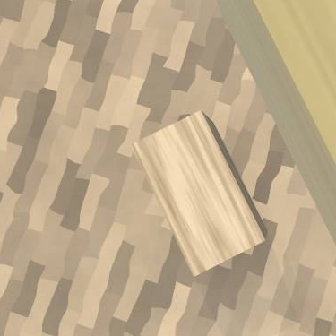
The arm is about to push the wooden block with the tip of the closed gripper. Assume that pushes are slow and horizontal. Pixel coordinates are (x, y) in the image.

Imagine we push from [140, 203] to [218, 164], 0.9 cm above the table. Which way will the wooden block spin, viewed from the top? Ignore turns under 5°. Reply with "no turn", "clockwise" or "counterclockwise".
clockwise
